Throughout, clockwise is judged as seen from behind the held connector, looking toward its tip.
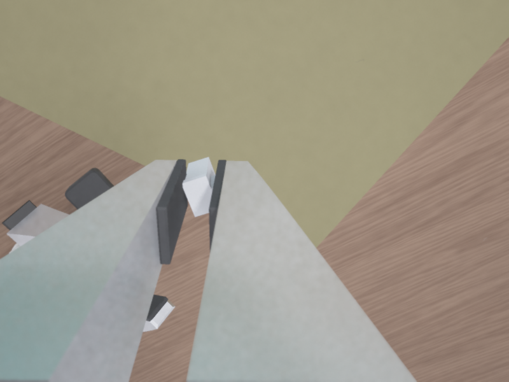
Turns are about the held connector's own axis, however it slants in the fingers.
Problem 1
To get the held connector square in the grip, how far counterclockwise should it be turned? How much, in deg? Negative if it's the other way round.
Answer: -18
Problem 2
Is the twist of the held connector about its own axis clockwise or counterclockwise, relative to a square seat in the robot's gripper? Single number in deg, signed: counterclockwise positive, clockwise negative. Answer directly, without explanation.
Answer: 18
